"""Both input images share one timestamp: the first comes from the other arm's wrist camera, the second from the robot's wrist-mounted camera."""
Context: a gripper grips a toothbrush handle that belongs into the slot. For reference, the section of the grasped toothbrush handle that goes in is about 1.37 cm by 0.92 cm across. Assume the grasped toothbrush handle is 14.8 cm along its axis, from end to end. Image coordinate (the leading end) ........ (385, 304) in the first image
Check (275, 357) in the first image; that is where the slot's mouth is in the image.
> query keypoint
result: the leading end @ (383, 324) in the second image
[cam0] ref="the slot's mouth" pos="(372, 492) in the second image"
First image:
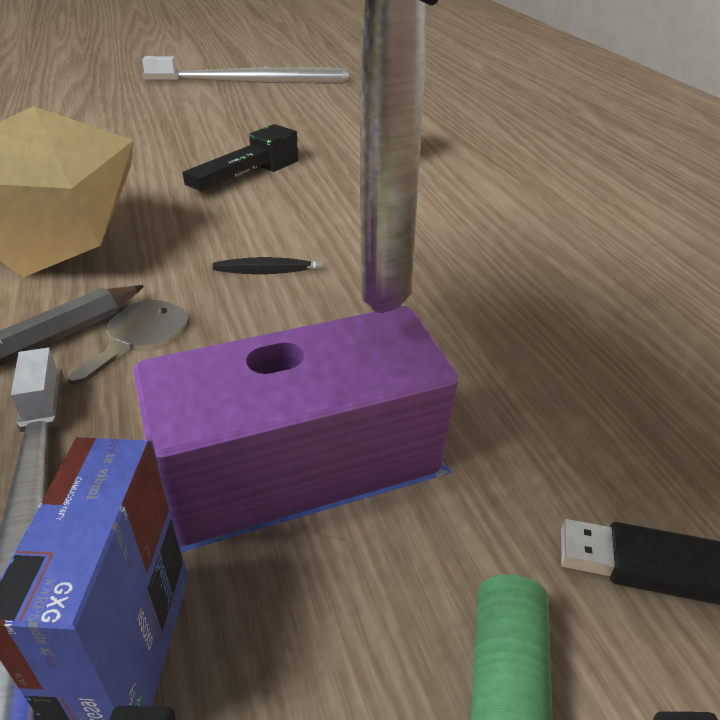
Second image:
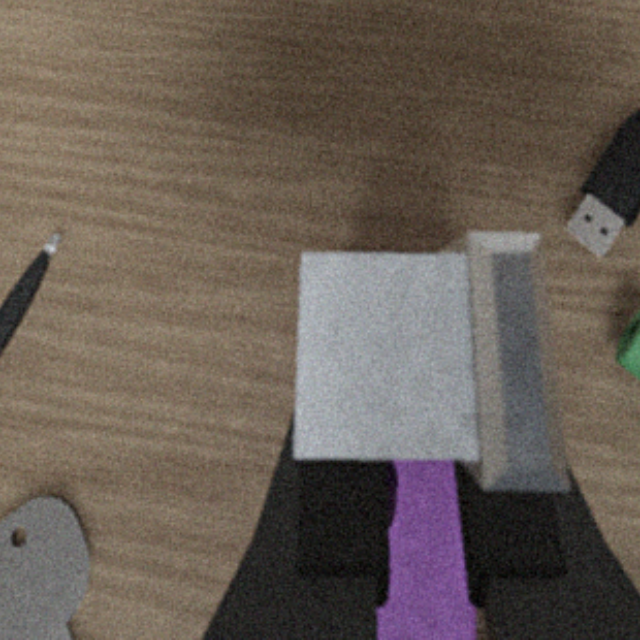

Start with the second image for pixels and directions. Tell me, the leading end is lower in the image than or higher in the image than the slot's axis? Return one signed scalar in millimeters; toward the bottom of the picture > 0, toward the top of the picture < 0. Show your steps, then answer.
Leading end at (383, 324), slot at (372, 492)
Gap along the axis ≈ 9.2 mm
Pushed straight in, it lands at (380, 325)
Its miss has a component of 166.2 px toward the top of the picture
Scale that way ≈ 5.46 px/mm
Offset = 166.2 / 5.46 = 30.4 mm
=> -30.4

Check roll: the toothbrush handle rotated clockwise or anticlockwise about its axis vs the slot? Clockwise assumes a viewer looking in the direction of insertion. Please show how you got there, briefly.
Across its leading end, its midline runs from (383, 303) to (383, 346)
Matched to the slot, that would run from (385, 303) to (381, 345)
So it's rolled about 6° anticlockwise
=> Anticlockwise

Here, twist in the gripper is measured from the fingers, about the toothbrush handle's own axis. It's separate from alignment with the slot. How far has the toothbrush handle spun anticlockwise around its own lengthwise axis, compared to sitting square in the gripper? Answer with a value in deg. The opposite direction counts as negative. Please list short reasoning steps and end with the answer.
Across its leading end, its midline runs from (383, 303) to (383, 346)
Square in the fingers, that would run from (383, 303) to (383, 346)
So it's rolled about 0°
=> 0

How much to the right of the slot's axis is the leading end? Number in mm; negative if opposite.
2.3

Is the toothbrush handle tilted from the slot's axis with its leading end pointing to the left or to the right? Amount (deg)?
Right, 2°

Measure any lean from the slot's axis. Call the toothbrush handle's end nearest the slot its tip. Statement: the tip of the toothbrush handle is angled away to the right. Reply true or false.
true

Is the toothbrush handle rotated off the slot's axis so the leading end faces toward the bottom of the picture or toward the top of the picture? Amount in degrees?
Up, 2°

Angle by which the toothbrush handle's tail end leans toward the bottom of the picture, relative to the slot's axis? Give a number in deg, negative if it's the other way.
2
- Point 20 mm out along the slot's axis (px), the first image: (271, 295)
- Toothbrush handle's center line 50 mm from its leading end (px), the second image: (397, 327)
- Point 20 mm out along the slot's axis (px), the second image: (379, 509)
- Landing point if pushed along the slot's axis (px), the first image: (383, 331)

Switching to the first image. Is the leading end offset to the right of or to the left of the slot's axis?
Right
